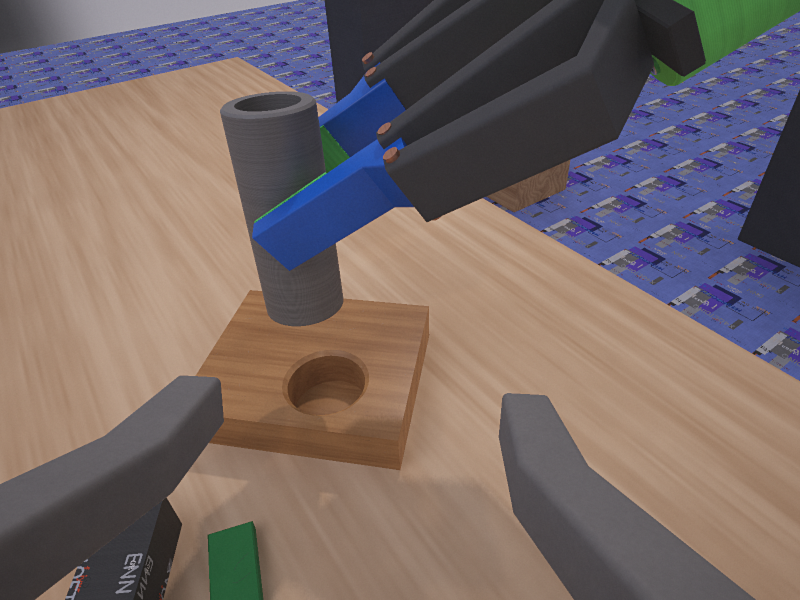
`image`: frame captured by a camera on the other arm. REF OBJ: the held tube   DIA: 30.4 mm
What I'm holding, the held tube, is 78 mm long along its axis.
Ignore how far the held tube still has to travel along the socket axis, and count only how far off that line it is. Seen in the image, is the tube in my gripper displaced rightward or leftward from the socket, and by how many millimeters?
Leftward, 2.0 mm
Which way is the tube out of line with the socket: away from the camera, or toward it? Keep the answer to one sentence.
It is out of line away from the camera.
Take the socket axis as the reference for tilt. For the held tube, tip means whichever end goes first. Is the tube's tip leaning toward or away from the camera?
It's leaning toward the camera.
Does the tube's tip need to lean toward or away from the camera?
It needs to lean away from the camera.
